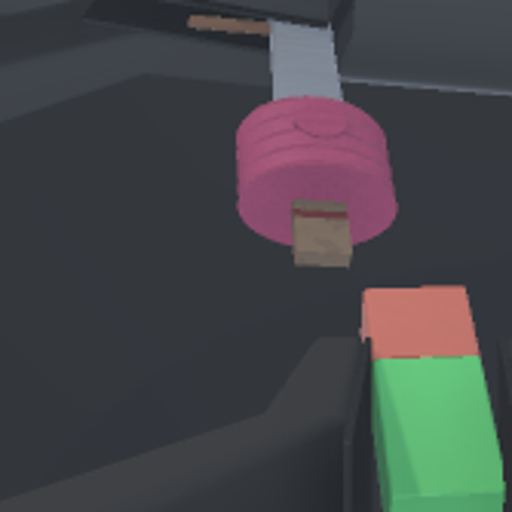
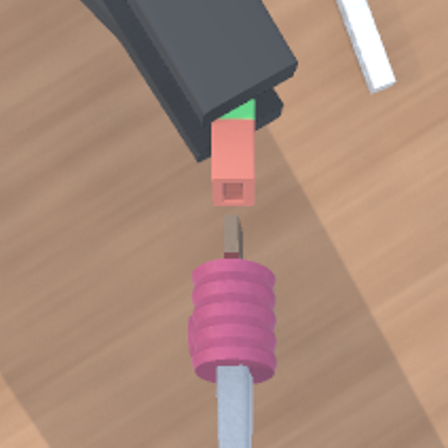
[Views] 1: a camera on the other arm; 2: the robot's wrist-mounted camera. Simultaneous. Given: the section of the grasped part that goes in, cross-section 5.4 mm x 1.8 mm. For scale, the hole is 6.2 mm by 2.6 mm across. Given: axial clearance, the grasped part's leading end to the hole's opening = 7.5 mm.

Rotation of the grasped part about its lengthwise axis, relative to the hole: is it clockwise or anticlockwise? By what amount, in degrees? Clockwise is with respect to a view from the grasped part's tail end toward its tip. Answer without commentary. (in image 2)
Anticlockwise, 6°
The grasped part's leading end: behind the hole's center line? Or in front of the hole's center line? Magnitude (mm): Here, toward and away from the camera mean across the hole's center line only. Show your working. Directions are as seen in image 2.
Image 2: tip at [233, 222], hole at [233, 193]
Image 1: tip at [323, 259], hole at [412, 311]
Let g be the gap along the axis, d the offset away from image 2's camera, and s the offset to the right in image 2
s ≈ -0.1 mm
In image 2 it looks 3.8 mm out along the axis: 0.92 g + 0.4 d = 3.8
In image 1 it looks -7.6 mm across the axis (right is positive): 0.98 d - 0.19 s = -7.6
Solving: g = 7.5 mm, d = -7.8 mm
=> In front, 7.8 mm
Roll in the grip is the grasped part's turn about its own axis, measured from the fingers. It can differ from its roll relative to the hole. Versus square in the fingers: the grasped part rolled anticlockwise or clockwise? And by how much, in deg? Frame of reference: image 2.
Anticlockwise, 6°
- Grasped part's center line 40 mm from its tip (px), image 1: [300, 34]
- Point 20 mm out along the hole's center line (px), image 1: [390, 178]
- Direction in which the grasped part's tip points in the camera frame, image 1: [0.13, 0.61, -0.78]
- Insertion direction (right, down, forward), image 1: [0.13, 0.61, -0.78]
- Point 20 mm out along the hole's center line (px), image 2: [234, 330]
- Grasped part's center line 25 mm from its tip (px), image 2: [235, 409]
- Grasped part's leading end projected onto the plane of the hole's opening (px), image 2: [232, 169]
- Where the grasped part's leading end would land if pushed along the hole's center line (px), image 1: [329, 313]
